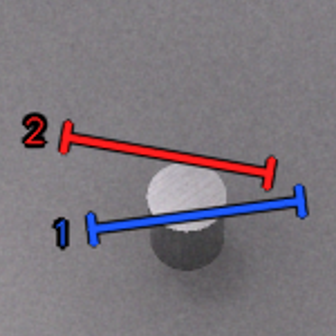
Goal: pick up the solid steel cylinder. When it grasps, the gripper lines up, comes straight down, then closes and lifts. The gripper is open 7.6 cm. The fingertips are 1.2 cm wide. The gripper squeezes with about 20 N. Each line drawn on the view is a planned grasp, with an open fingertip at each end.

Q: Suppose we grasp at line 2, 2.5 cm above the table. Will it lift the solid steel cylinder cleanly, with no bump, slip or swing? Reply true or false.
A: false
